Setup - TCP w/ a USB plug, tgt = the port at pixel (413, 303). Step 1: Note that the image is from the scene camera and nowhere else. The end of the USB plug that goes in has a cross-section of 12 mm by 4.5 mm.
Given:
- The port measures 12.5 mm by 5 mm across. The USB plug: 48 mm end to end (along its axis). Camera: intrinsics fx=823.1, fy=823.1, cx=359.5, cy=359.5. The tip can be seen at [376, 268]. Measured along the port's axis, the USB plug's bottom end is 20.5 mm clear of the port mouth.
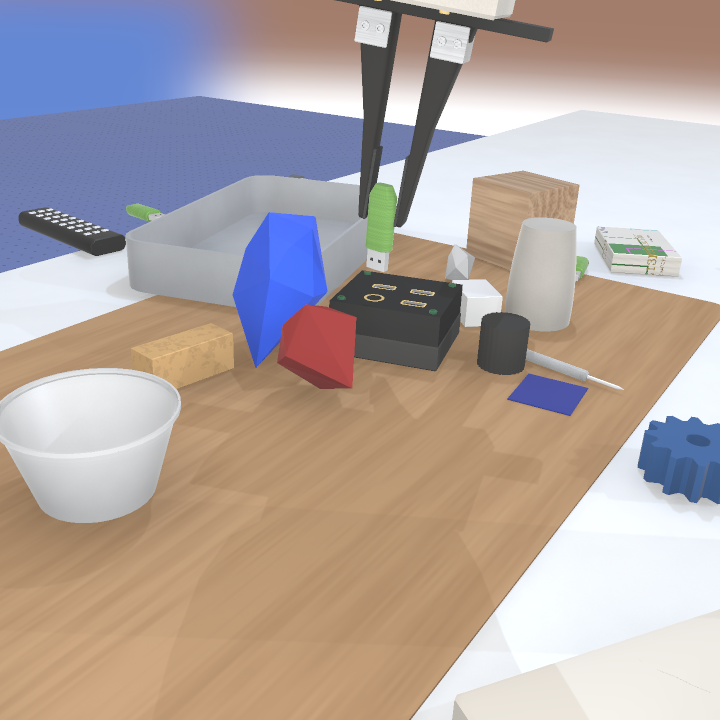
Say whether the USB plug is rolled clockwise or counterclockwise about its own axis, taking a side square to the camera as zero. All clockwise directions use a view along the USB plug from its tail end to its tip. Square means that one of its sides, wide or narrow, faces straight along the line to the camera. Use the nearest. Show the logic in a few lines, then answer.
Across its tip, its midline runs from [368, 266] to [385, 271]
Square to the camera, that would run from [366, 267] to [387, 269]
So it's rolled about 32° clockwise
Final answer: Clockwise
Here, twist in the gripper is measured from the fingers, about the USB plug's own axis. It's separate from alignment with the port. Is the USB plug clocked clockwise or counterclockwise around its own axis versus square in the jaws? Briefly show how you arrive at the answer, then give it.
Across its tip, its midline runs from [368, 266] to [385, 271]
Square in the fingers, that would run from [366, 266] to [386, 270]
So it's rolled about 16° clockwise
Final answer: Clockwise
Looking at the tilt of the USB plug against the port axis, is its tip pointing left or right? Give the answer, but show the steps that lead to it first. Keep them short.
Tip at [376, 268]
30 mm back along its center line: [381, 217]
If it were straight, that would be at [379, 217]
The difference has a component of 2.1 px right
At about 1.81 px/mm, that's 2.1 / 1.81 = 1.2 mm
Its tail end leans asin(1.2 / 30) = 2° that way, so its tip points left
Final answer: Left
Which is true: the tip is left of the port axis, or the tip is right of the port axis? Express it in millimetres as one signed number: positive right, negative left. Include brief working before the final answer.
Tip at [376, 268], port at [413, 303]
Gap along the axis ≈ 20.5 mm
Pushed straight in, it lands at [375, 302]
Its miss has a component of 38.3 px left
Scale that way ≈ 1.73 px/mm
Offset = 38.3 / 1.73 = 22.1 mm
Final answer: -22.1
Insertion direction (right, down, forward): [-0.04, 0.91, 0.42]
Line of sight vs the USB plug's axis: 70 degrees
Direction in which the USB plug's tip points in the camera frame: [-0.07, 0.89, 0.44]
